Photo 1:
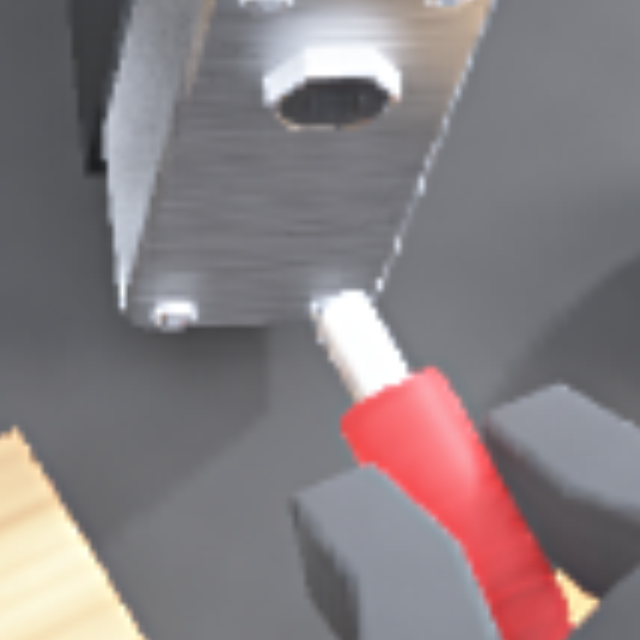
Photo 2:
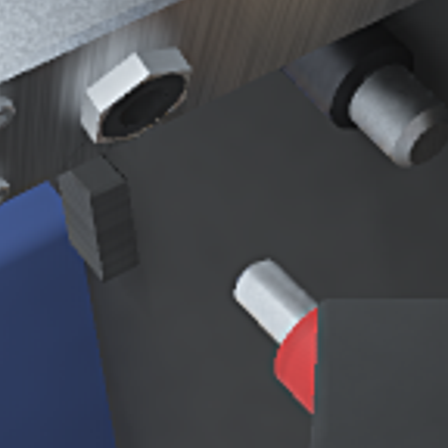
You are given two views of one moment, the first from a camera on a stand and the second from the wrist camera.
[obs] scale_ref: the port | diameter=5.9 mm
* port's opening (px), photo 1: (333, 102)
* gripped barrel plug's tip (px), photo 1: (335, 303)
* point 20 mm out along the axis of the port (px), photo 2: (247, 258)
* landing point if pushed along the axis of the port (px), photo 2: (141, 116)

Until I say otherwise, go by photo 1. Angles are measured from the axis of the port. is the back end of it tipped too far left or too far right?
right

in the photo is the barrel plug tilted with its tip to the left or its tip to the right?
left
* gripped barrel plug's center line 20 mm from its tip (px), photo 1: (436, 482)
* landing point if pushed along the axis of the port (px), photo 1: (311, 103)
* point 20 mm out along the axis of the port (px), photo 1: (356, 289)
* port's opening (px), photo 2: (143, 106)
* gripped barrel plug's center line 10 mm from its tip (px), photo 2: (312, 336)
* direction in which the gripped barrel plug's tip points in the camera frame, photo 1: [-0.41, -0.84, 0.35]
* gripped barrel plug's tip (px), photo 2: (252, 277)
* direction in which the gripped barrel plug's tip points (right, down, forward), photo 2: [-0.63, -0.53, 0.57]

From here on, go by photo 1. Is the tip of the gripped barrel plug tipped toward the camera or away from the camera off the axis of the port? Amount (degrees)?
toward, 5 deg
